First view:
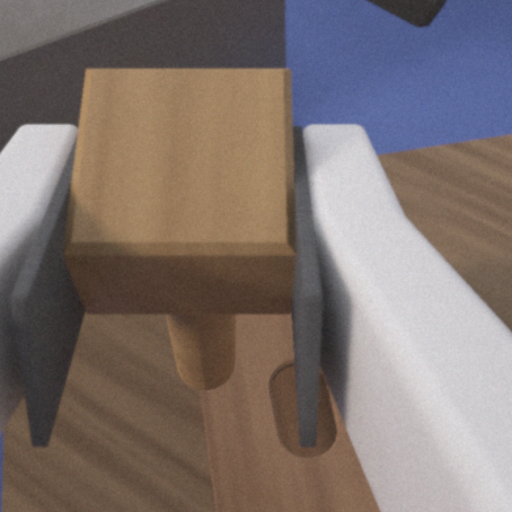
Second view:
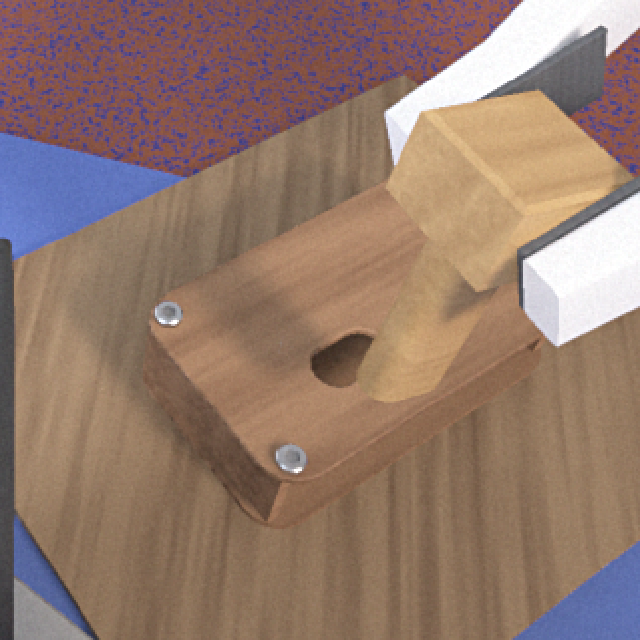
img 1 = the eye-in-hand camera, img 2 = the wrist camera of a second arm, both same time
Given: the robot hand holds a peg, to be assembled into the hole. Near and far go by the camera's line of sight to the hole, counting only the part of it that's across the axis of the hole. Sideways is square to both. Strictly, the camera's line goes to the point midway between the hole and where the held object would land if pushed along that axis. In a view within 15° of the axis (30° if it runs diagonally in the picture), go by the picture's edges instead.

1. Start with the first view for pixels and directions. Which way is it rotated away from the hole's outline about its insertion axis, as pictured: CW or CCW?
CW

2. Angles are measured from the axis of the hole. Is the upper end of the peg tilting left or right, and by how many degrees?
Right, 2 degrees

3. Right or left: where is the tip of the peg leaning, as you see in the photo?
left

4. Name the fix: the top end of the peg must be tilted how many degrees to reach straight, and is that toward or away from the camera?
9 degrees away from the camera

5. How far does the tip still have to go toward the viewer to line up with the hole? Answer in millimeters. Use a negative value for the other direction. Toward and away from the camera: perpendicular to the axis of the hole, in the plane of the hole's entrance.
5

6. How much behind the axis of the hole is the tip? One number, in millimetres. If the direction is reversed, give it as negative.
5

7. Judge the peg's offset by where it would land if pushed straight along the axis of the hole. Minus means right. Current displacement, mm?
16 mm

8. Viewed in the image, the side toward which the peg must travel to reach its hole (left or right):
Right
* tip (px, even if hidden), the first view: (206, 338)
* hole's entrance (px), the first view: (303, 406)
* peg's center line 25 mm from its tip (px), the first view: (199, 277)
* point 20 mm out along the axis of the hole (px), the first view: (303, 352)
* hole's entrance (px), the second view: (349, 356)
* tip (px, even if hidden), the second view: (396, 378)
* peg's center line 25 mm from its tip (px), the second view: (447, 291)
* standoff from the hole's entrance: 18 mm
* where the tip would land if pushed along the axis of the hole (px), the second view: (375, 424)
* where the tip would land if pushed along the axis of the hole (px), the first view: (214, 387)
